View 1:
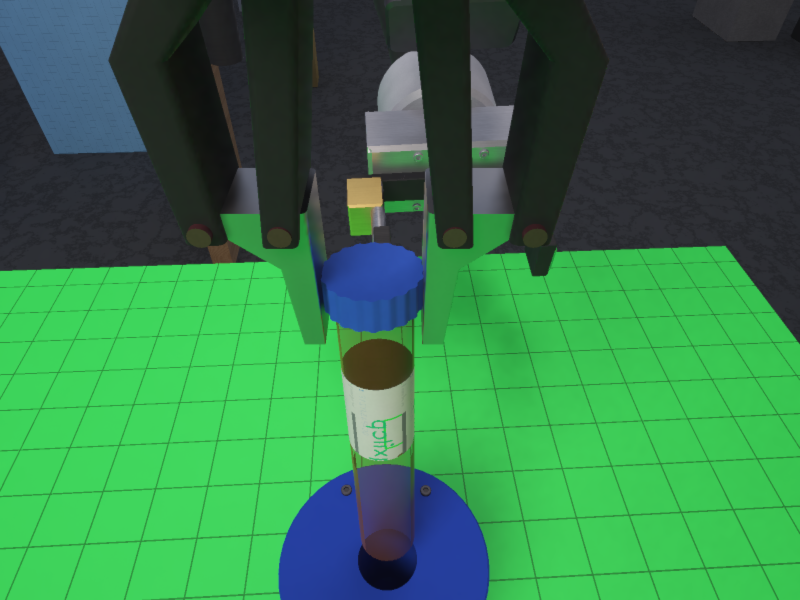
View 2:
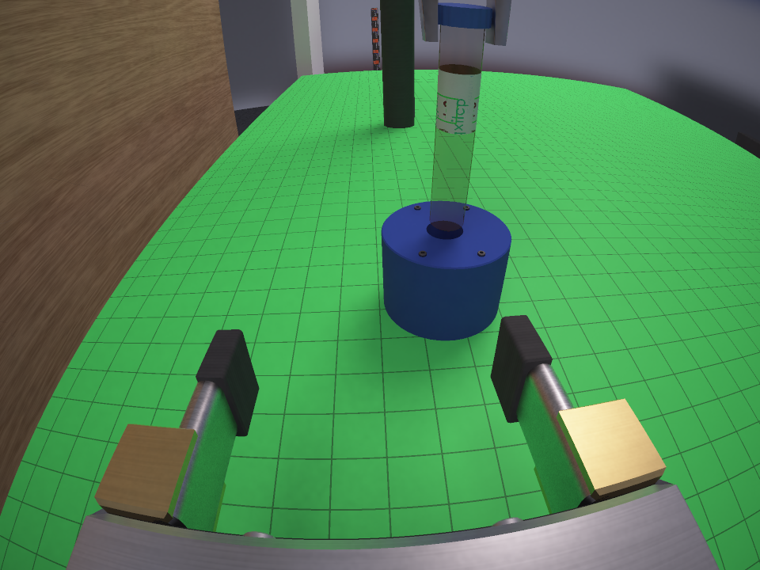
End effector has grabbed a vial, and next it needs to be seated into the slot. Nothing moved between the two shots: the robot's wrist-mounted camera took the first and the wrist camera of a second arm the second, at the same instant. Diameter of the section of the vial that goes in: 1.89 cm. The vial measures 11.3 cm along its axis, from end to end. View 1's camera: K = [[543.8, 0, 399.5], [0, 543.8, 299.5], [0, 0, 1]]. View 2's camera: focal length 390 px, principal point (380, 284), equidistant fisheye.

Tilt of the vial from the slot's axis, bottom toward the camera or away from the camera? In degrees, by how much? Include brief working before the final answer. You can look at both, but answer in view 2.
If it were straight, the vial would be seen about 61° from end-on
It's seen about 54° from end-on
Its tail end leans 61 - 54 = 7° toward the camera, so its bottom points away from the camera
=> Away, 7°
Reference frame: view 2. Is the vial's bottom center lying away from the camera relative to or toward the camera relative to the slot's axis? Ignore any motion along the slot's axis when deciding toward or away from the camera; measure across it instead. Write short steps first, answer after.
View 2: bottom at (446, 221), slot at (444, 229)
View 1: bottom at (387, 535), slot at (387, 558)
Let g be the gap along the axis, d the offset away from view 2's camera, and s the offset to the right in view 2
s ≈ 0.6 mm
In view 2 it looks 4.4 mm out along the axis: 0.86 g + 0.51 d = 4.4
In view 1 it looks 7.2 mm out along the axis: 0.34 g - 0.92 d + 0.2 s = 7.2
Solving: g = 7.9 mm, d = -4.8 mm
=> Toward
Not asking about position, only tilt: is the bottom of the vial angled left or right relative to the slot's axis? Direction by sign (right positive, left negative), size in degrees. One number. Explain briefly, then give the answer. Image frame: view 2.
Bottom at (446, 221)
50 mm back along its center line: (454, 138)
If it were straight, that would be at (451, 133)
The difference has a component of 3.7 px right
At about 2.08 px/mm, that's 3.7 / 2.08 = 1.8 mm
Its tail end leans asin(1.8 / 50) = 2° that way, so its bottom points left
=> -2
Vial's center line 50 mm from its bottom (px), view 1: (382, 446)
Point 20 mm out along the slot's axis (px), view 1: (386, 535)
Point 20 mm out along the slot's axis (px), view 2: (446, 198)
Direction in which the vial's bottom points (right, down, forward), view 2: [0.02, 0.70, 0.72]
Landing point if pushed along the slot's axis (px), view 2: (445, 234)
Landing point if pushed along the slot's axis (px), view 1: (388, 544)
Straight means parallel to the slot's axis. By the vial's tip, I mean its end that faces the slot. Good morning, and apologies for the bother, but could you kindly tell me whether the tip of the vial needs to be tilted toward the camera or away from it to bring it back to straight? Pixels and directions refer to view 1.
Away
